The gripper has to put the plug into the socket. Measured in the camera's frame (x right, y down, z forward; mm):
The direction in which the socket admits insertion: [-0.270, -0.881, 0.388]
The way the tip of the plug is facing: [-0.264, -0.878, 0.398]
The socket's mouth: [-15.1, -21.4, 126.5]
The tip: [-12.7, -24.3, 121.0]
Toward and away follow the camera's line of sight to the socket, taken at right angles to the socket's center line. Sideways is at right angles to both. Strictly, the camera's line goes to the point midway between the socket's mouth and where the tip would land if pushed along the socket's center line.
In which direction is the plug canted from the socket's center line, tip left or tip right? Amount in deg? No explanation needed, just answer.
0°

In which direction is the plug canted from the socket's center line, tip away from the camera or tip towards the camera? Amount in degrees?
Away, 1°

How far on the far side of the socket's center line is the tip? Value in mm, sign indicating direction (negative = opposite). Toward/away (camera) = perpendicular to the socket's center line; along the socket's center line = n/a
-6

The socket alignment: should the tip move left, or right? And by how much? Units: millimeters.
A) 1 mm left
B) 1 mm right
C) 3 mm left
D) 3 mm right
C
